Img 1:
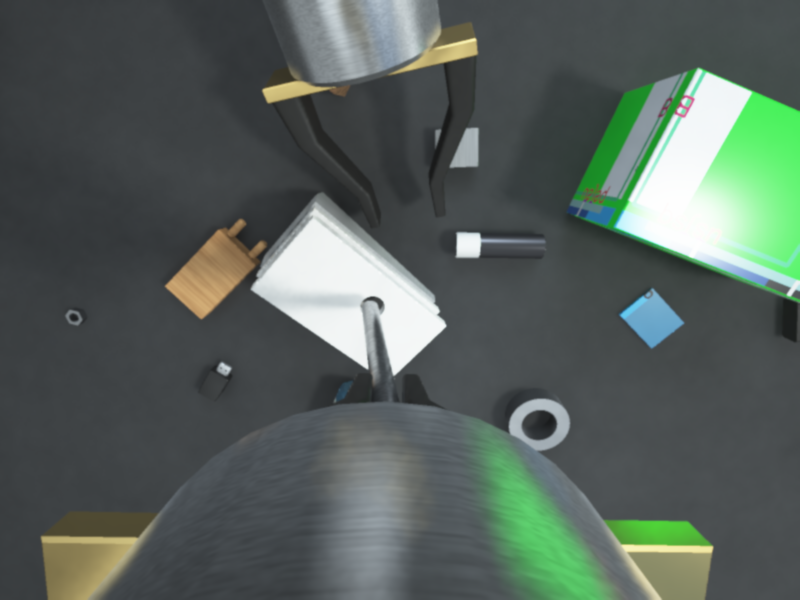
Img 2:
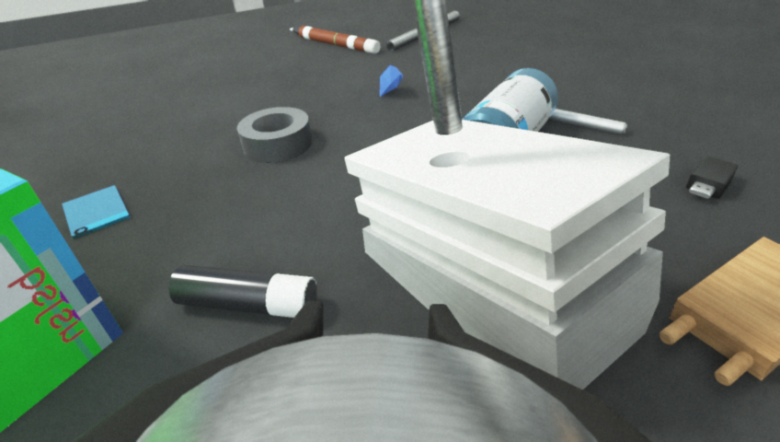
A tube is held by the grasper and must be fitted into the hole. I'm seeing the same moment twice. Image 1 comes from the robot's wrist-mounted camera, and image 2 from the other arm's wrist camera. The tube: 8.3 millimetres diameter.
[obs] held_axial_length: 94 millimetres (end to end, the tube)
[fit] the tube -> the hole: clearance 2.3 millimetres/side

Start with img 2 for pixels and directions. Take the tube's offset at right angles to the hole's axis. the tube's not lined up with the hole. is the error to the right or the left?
to the right
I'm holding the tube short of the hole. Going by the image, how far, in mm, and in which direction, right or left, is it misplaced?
1.2 mm, right
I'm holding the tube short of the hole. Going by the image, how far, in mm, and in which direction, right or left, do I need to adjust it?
1.2 mm, left
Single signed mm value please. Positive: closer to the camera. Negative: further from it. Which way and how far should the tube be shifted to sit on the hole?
-5.4
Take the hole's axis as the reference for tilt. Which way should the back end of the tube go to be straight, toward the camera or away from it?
Away from the camera, by 7°.
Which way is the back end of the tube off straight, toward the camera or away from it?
Toward the camera, by 7°.
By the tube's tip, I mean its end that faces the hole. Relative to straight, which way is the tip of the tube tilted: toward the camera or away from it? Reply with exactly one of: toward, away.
away
